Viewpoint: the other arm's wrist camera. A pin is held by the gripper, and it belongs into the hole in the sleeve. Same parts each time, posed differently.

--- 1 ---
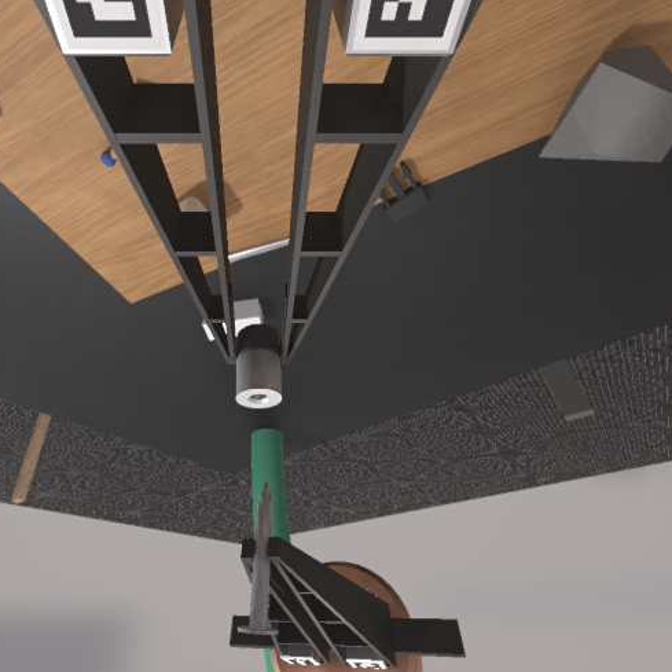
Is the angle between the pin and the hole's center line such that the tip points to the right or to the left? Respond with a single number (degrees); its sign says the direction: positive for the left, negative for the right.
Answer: -4
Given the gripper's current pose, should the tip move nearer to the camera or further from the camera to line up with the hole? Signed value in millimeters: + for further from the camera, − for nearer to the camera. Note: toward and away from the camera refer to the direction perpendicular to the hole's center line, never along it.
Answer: -7.7
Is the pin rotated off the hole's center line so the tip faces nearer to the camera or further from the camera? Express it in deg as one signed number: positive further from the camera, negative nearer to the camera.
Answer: 1
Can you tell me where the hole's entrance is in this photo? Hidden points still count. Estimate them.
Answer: [258, 398]
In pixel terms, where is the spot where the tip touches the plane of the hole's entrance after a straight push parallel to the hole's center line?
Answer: [264, 406]

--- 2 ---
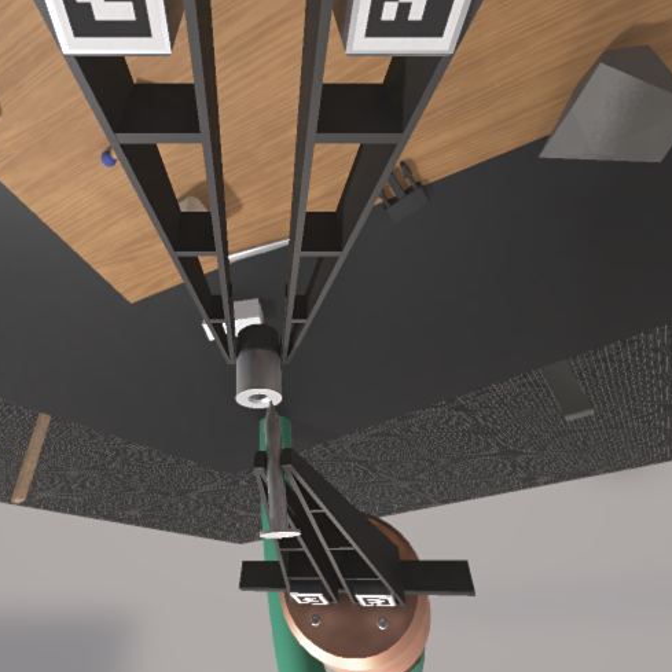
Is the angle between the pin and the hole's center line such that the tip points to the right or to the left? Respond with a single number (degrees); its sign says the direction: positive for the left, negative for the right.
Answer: 2
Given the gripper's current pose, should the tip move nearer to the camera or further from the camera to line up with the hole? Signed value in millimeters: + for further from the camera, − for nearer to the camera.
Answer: 5.0
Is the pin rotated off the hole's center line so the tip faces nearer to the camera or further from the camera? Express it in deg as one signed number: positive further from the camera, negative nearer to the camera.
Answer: 2
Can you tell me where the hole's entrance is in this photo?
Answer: [258, 398]
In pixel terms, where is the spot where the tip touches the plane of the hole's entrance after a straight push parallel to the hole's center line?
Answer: [270, 392]

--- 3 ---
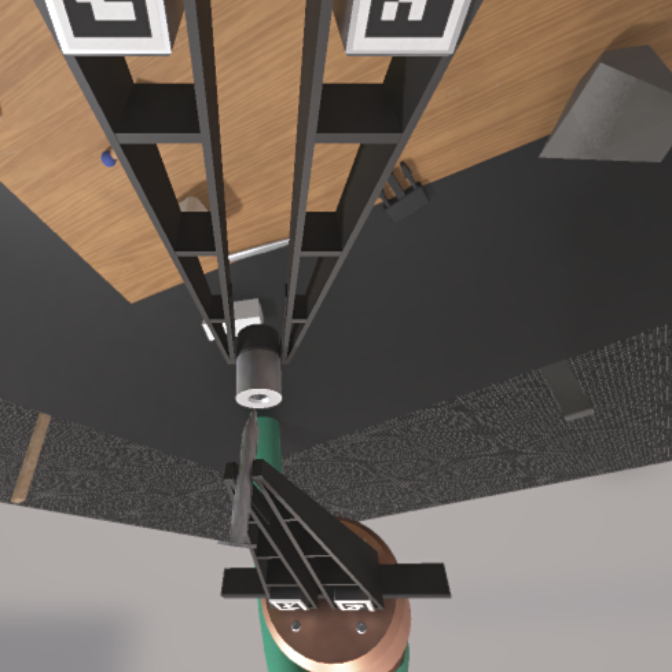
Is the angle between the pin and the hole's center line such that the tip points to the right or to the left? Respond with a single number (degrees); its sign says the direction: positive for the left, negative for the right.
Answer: -7
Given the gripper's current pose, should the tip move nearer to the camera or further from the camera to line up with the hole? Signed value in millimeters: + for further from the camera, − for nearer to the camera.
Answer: 5.7
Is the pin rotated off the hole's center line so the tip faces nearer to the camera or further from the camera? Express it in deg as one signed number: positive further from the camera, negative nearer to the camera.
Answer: -7
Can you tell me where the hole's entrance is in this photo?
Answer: [258, 398]
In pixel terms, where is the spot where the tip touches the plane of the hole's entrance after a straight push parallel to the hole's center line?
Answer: [254, 392]

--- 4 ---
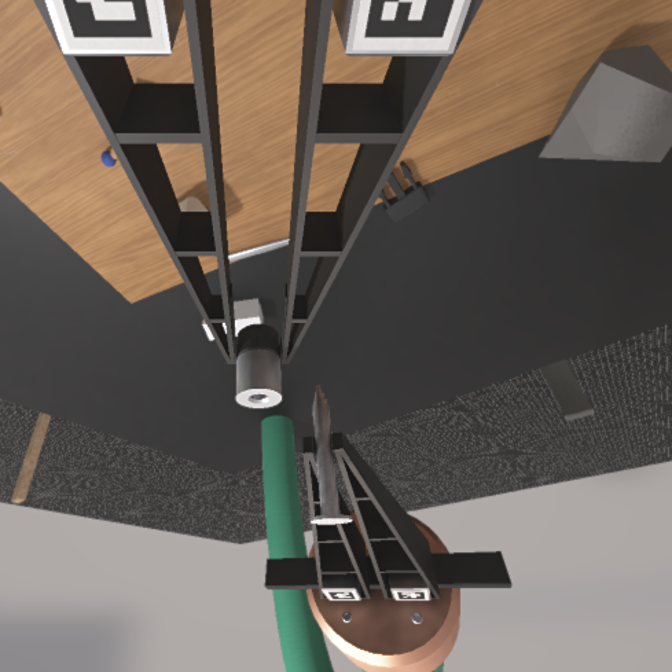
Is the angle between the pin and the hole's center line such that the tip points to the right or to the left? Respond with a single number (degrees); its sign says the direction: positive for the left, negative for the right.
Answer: 0
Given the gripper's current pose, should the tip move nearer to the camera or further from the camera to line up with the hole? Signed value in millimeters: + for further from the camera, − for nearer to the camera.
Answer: 9.4
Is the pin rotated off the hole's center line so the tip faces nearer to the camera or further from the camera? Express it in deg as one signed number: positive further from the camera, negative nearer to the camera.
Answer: 0
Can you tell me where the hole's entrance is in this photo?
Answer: [258, 398]
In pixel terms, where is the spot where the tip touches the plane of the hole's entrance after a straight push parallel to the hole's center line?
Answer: [318, 384]

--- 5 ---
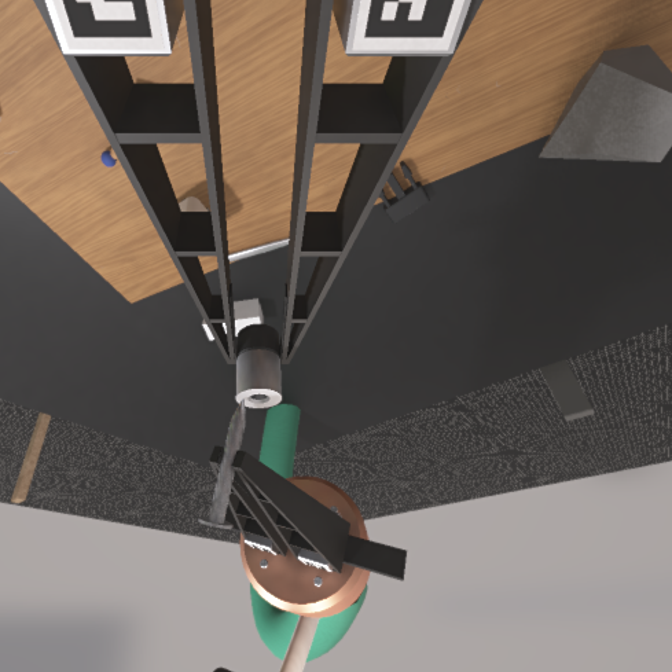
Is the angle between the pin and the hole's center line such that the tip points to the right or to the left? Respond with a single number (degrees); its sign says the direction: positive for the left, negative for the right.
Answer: -12
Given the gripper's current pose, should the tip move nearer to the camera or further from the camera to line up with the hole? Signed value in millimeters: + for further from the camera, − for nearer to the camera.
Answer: 0.4
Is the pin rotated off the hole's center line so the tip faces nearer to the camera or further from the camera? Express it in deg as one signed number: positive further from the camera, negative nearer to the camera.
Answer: -15
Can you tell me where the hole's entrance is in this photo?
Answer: [258, 398]
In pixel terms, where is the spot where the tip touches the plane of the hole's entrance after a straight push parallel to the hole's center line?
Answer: [243, 398]
